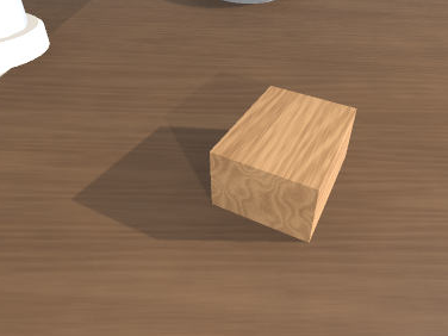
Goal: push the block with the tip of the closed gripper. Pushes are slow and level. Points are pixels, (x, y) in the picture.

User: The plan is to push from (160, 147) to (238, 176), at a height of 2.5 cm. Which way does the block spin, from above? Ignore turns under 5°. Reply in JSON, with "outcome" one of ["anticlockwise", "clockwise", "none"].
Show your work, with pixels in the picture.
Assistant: In the picture, it goes mostly right.
The center of mass is at (287, 154). Projected to the push's height, it's at (288, 142).
The push's line passes below the center of mass.
Pushing right, below the center of mass, turns it counterclockwise.
Answer: {"outcome": "anticlockwise"}
